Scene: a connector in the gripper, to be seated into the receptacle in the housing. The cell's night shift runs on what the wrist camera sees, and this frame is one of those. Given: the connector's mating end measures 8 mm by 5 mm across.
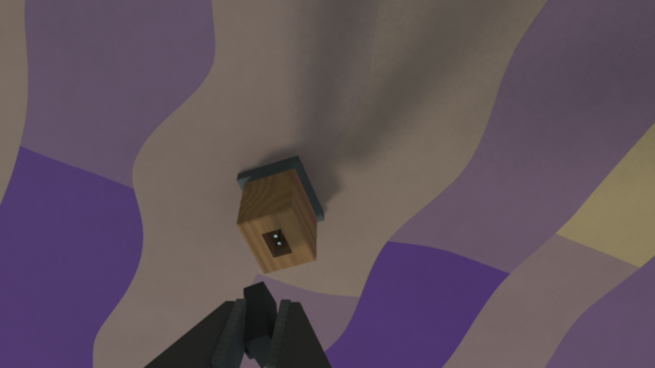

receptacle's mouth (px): (277, 243)
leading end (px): (259, 294)
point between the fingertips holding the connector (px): (263, 322)
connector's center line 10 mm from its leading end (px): (262, 326)
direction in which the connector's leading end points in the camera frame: [-0.14, -0.59, 0.80]
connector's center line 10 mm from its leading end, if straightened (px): (256, 326)
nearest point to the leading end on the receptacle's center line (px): (273, 284)
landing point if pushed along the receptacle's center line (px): (264, 253)

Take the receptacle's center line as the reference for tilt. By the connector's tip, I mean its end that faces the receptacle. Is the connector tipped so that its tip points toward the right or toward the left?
Its tip points toward the left.

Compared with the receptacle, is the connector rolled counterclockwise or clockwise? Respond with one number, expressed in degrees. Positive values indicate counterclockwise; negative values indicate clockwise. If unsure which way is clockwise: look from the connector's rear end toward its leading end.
0

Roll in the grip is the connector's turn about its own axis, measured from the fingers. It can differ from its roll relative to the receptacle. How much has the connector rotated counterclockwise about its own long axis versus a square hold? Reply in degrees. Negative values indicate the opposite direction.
+20

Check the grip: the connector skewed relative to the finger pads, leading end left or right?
left

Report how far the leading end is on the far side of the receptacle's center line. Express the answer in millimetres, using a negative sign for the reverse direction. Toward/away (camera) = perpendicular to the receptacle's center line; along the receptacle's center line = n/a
+4

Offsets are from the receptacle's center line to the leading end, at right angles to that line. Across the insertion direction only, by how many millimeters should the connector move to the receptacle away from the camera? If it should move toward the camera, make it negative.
-4 mm
